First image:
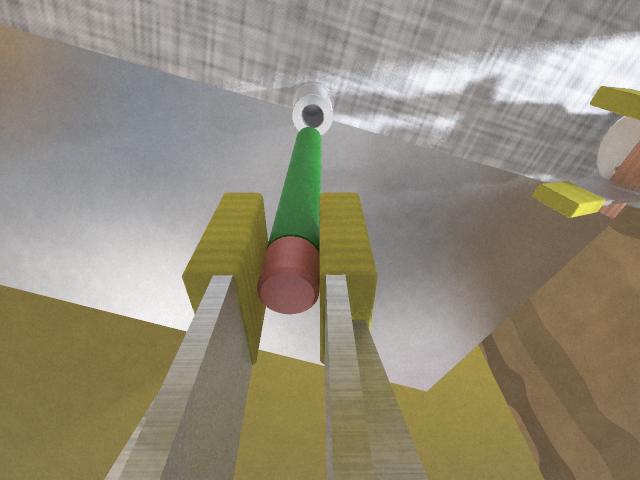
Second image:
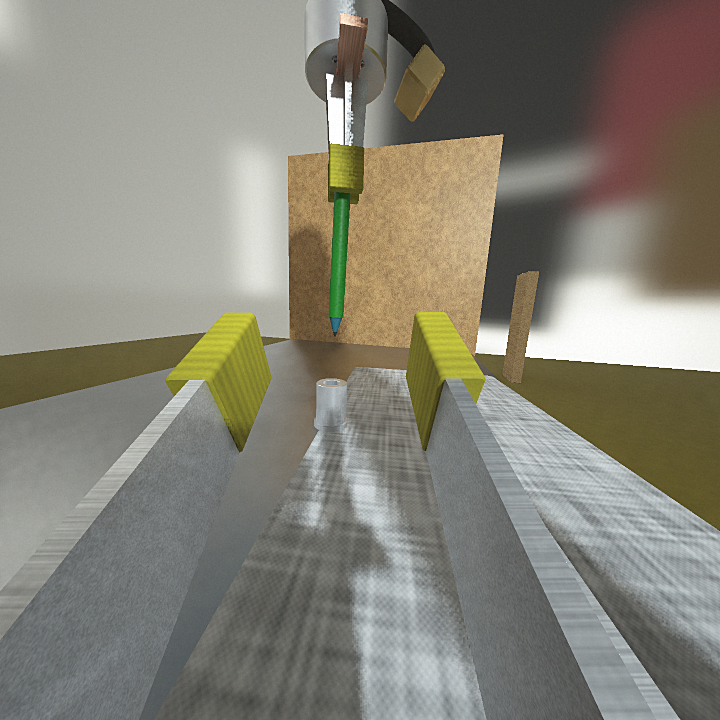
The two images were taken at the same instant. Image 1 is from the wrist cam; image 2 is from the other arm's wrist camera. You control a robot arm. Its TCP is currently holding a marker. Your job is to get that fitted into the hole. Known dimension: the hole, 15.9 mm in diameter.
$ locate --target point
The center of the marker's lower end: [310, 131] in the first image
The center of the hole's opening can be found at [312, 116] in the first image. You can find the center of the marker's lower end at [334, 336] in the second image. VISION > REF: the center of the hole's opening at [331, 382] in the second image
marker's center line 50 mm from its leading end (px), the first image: [306, 159]
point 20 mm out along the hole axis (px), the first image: [311, 124]
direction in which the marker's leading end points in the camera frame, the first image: [0.01, -0.55, 0.84]
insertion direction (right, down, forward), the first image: [0.00, -0.57, 0.82]
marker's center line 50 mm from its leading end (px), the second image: [337, 281]
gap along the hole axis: 0.0443 m
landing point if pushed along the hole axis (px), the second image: [333, 382]
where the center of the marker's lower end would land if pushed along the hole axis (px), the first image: [311, 113]

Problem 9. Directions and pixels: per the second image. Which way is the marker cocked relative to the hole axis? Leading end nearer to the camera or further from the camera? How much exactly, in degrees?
nearer, 1°

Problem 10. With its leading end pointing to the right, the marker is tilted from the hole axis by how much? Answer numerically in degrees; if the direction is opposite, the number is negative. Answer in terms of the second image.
-2

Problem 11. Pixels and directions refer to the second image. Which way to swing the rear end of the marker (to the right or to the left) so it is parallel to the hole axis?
left

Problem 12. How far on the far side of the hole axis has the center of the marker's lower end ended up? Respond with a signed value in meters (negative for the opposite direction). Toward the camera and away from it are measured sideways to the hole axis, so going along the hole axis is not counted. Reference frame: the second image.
0.0006
